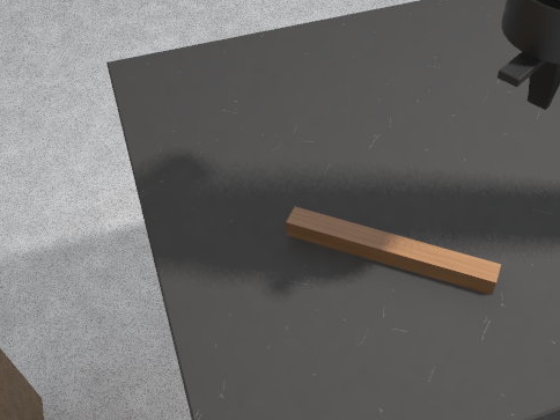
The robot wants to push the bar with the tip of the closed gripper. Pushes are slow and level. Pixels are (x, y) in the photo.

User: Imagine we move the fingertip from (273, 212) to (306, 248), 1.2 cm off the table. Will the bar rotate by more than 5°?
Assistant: Yes
